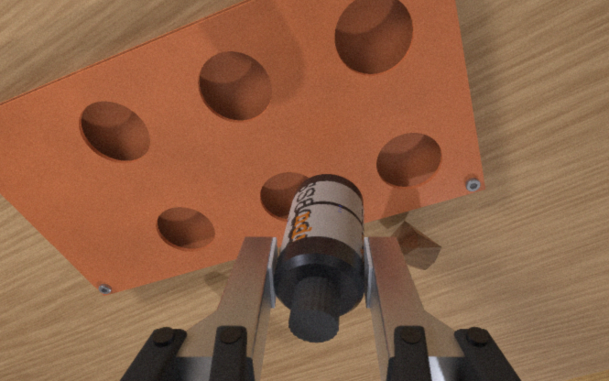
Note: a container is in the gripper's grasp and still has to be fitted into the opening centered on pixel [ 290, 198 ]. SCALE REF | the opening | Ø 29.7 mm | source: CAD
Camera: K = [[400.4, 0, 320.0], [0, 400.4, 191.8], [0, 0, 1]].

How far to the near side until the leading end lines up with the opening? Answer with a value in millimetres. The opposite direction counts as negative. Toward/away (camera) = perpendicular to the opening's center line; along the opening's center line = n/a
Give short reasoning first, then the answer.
Leading end at [328, 201], opening at [290, 198]
Gap along the axis ≈ 28.8 mm
Pushed straight in, it lands at [327, 163]
Its miss has a component of 36.1 px to the near side
Scale that way ≈ 1.79 px/mm
Offset = 36.1 / 1.79 = 20.2 mm
Final answer: -20.2
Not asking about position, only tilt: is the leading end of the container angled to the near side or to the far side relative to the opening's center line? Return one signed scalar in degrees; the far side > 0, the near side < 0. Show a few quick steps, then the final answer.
Leading end at [328, 201]
50 mm back along its center line: [316, 298]
If it were straight, that would be at [331, 302]
The difference has a component of 2.8 px to the near side
At about 2.29 px/mm, that's 2.8 / 2.29 = 1.2 mm
Its rear end leans asin(1.2 / 50) = 1° that way, so its leading end points to the far side
Final answer: 1
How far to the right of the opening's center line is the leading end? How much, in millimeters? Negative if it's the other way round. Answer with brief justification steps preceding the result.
Leading end at [328, 201], opening at [290, 198]
Gap along the axis ≈ 28.8 mm
Pushed straight in, it lands at [327, 163]
Its miss has a component of 35.2 px right
Scale that way ≈ 2.14 px/mm
Offset = 35.2 / 2.14 = 16.4 mm
Final answer: 16.4
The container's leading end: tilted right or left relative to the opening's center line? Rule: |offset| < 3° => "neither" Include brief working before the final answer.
Leading end at [328, 201]
50 mm back along its center line: [316, 298]
If it were straight, that would be at [331, 302]
The difference has a component of 14.9 px left
At about 3.43 px/mm, that's 14.9 / 3.43 = 4.3 mm
Its rear end leans asin(4.3 / 50) = 5° that way, so its leading end points right
Final answer: right
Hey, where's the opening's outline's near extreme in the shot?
[291, 172]
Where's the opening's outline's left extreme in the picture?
[259, 197]
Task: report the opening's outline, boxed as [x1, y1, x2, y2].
[259, 172, 321, 222]
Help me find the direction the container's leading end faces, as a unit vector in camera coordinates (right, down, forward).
[0.09, -0.55, 0.83]
